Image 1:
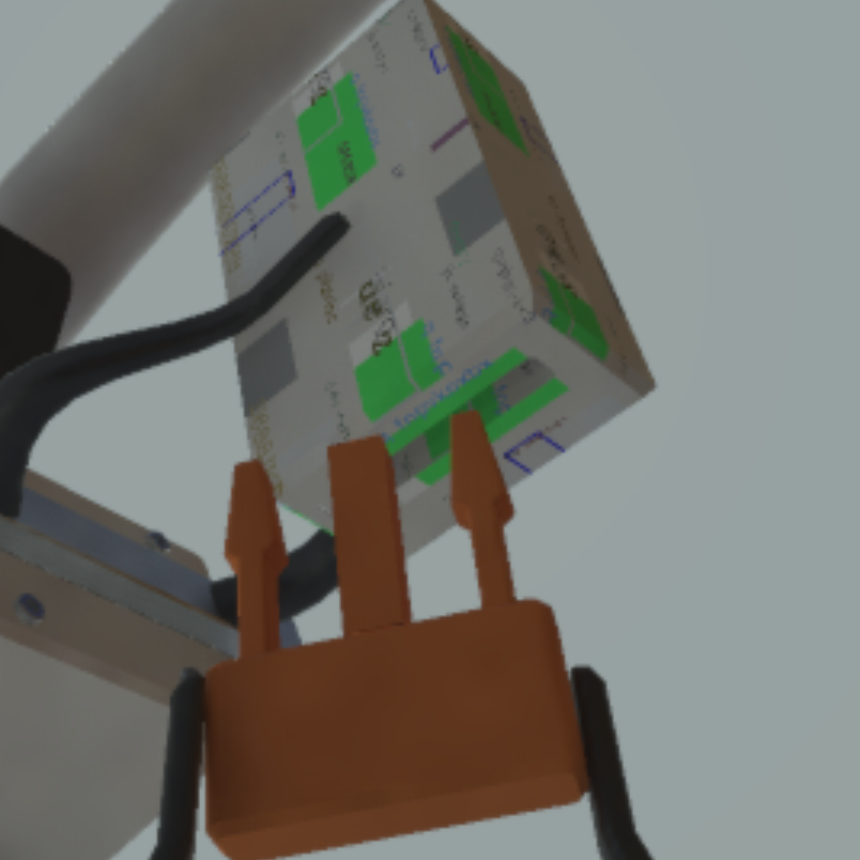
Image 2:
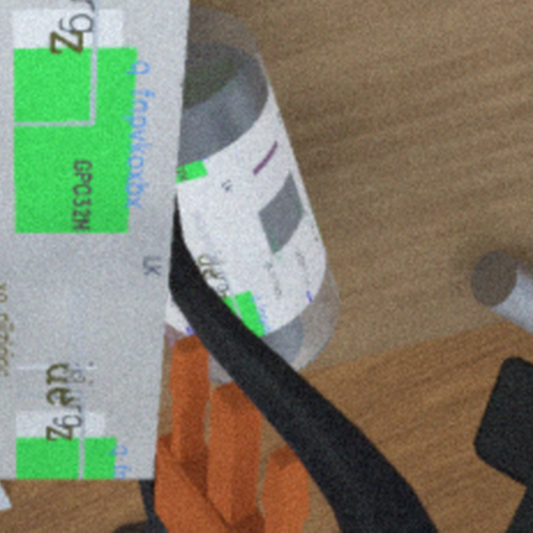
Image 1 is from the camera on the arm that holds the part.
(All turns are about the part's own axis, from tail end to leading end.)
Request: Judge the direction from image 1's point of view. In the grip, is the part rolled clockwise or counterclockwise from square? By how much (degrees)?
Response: 14° counterclockwise
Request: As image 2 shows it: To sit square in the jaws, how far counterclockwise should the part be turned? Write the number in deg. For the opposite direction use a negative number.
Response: +14
